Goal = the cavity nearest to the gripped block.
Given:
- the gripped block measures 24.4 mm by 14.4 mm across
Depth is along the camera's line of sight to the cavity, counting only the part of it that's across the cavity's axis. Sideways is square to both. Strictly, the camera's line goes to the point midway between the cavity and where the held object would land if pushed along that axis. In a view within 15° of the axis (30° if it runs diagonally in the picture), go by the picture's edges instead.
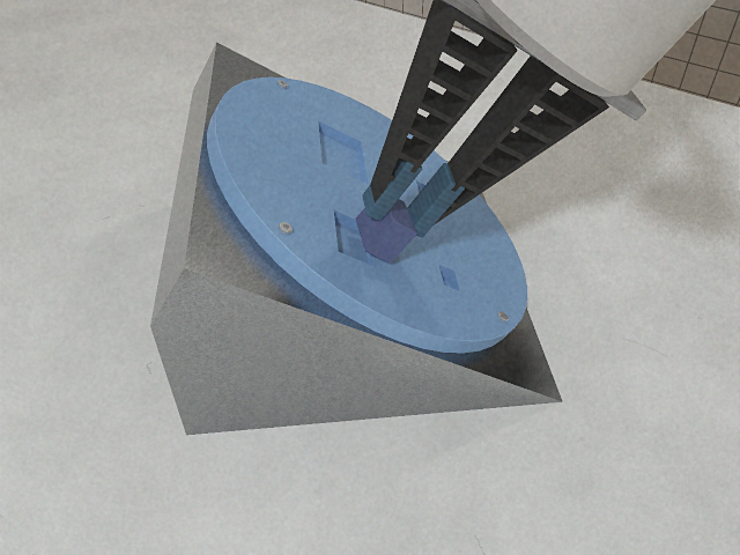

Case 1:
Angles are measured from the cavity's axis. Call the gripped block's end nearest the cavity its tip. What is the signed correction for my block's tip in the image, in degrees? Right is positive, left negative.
3°

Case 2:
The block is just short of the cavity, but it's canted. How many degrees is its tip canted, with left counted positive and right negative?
+3°

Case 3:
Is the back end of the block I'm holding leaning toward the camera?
No.

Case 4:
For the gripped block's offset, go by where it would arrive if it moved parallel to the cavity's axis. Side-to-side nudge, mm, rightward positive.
-7.2 mm

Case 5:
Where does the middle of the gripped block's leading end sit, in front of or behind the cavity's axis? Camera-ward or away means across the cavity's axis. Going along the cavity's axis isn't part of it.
Behind

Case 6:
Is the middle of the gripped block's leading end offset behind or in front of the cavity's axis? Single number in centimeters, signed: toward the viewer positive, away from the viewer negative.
-0.42

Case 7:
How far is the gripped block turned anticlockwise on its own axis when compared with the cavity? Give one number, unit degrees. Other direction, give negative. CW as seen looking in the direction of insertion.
4

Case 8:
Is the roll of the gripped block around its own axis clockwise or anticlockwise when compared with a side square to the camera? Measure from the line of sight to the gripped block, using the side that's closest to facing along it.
Anticlockwise
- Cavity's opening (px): (354, 237)
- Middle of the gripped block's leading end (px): (371, 241)
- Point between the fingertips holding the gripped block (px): (392, 216)
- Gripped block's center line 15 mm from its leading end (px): (392, 218)
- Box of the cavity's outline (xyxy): [333, 209, 376, 267]
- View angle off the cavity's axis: 59°
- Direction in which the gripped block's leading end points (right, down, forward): [-0.61, 0.66, 0.43]
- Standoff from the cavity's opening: 0.16 cm
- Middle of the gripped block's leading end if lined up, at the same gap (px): (356, 235)
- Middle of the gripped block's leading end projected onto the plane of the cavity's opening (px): (369, 243)
